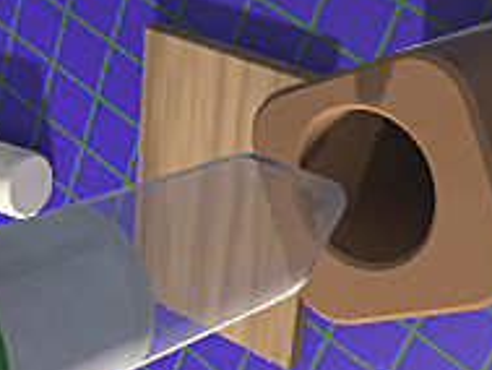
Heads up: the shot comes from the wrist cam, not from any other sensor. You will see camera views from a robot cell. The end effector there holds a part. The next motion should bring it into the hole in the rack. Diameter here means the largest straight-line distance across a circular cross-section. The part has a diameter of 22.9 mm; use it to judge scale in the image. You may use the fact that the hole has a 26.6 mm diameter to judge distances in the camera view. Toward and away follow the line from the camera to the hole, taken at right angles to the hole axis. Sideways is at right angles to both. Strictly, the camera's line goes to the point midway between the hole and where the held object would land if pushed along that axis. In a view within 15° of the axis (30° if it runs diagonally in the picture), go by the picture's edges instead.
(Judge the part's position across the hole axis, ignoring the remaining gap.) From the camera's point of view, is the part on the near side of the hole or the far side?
The far side.
